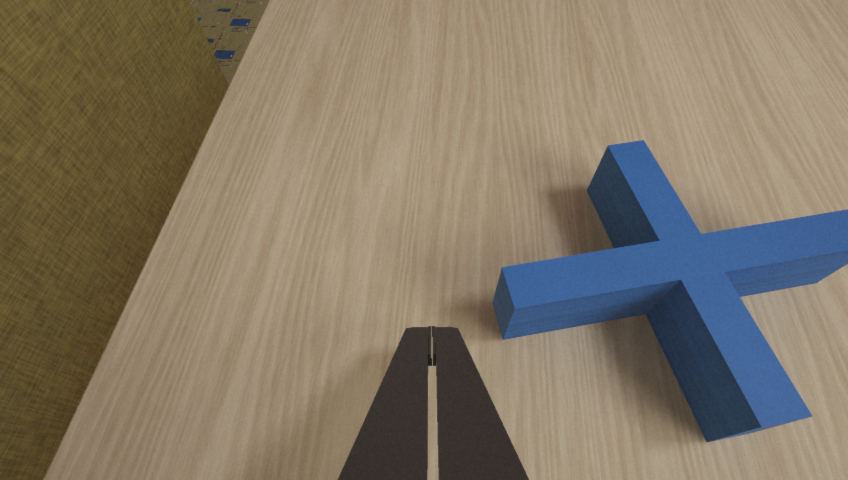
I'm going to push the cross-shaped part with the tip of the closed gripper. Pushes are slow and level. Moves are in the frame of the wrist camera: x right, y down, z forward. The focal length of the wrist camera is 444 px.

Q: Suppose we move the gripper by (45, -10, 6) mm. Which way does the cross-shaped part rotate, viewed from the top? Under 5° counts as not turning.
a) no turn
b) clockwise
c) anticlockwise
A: a

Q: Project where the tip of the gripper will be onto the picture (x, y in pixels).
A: (572, 295)

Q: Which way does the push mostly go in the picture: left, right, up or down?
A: right
